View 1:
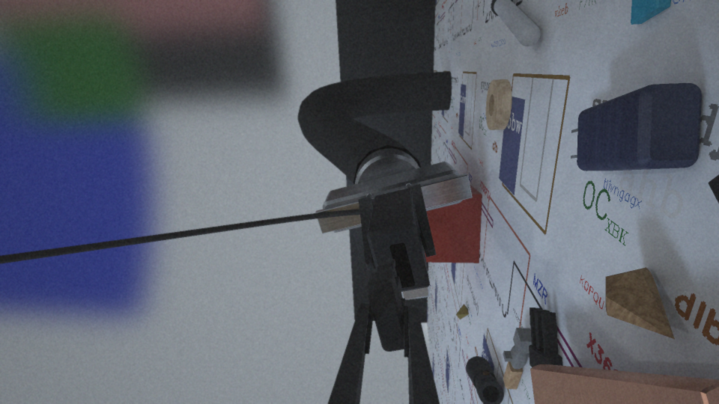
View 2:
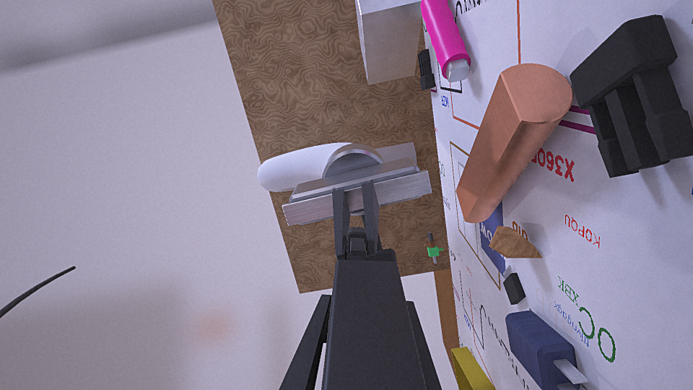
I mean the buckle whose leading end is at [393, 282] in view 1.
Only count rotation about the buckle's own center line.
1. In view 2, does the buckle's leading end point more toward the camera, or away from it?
toward
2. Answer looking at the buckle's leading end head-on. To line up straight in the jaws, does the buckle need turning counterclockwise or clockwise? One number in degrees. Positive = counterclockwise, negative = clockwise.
+17
